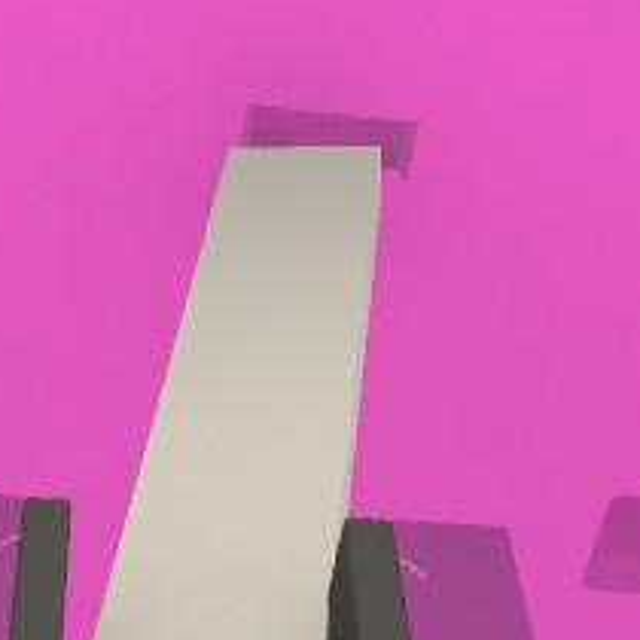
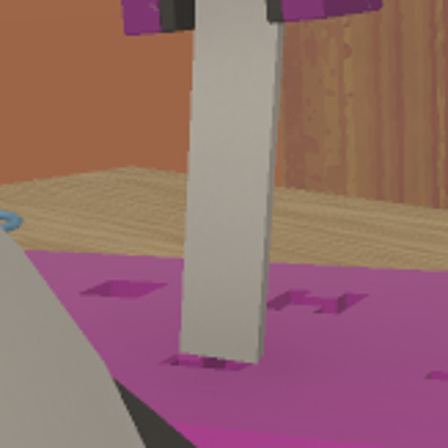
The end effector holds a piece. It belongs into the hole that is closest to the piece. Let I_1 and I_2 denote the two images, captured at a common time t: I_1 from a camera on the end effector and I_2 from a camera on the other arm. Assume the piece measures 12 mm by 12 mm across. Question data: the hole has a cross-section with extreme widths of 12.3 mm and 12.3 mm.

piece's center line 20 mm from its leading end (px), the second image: (235,220)
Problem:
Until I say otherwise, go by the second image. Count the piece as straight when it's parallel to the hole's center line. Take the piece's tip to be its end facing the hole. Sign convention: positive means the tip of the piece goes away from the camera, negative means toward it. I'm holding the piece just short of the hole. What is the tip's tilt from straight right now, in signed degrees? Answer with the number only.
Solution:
5
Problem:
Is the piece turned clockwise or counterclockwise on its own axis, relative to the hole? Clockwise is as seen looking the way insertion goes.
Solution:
counterclockwise
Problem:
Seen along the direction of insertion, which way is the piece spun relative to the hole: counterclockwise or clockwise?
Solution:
It's spun counterclockwise.
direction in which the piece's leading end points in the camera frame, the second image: [-0.03, 0.95, 0.30]
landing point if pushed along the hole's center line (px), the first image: (307,203)
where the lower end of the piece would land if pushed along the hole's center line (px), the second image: (228,353)
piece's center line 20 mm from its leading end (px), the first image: (281,356)
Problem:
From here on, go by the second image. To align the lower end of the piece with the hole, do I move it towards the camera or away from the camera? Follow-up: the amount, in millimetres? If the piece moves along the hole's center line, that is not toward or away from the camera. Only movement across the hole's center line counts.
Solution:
1 mm towards
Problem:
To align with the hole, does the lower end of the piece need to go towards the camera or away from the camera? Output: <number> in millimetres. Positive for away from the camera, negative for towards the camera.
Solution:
-1
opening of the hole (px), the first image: (320,184)
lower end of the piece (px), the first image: (307,211)
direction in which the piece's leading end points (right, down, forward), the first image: [0.18, -0.56, 0.81]
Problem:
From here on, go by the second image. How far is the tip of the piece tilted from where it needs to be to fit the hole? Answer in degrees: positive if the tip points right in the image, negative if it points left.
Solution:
-5°
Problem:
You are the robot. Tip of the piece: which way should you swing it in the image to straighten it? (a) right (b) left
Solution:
a
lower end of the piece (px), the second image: (228,345)
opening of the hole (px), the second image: (218,355)
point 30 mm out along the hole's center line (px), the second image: (209,162)
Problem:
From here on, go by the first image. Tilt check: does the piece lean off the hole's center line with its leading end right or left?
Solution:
right
